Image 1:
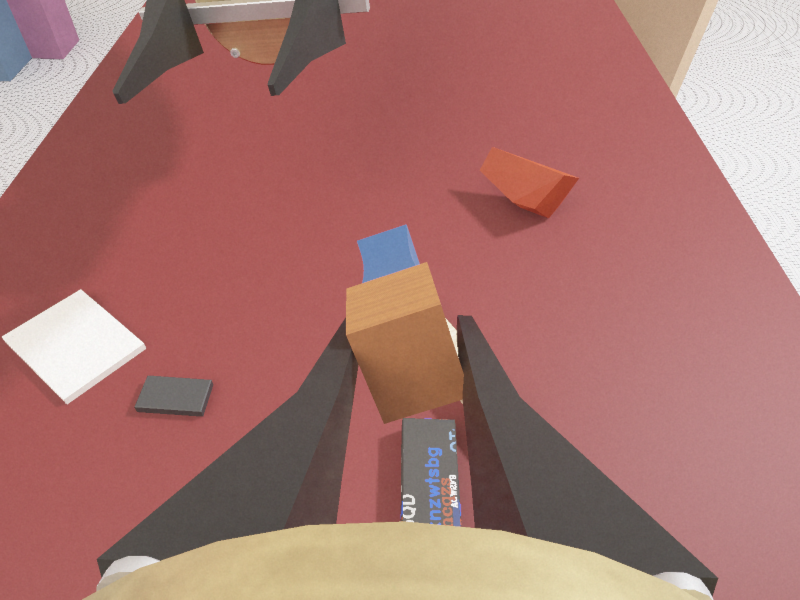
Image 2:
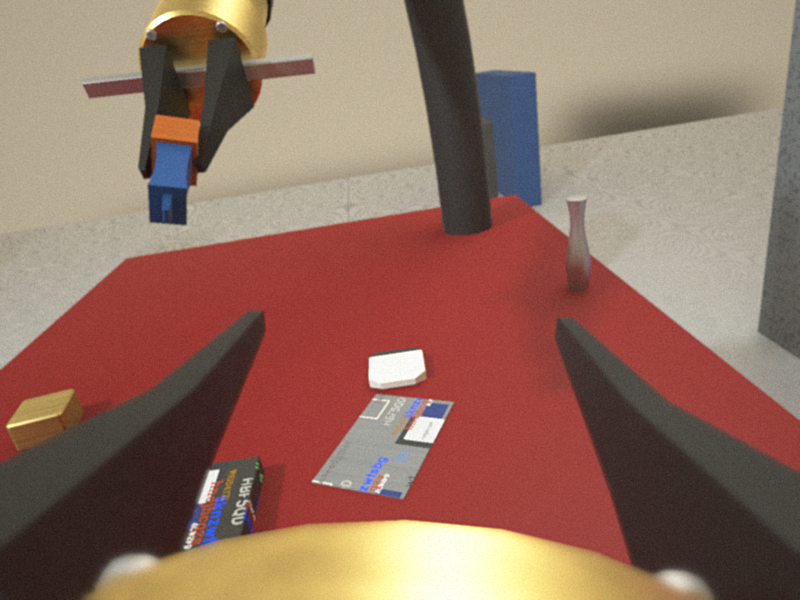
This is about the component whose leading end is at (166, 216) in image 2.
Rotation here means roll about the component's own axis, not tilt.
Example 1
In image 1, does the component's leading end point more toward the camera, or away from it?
Away
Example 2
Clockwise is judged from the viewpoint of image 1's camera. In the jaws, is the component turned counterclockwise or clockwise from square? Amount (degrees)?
19° counterclockwise
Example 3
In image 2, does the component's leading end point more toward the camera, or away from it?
Toward
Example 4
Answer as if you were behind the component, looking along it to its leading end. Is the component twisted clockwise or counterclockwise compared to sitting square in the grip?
Counterclockwise
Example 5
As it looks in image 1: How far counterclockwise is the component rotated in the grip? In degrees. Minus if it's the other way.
+19
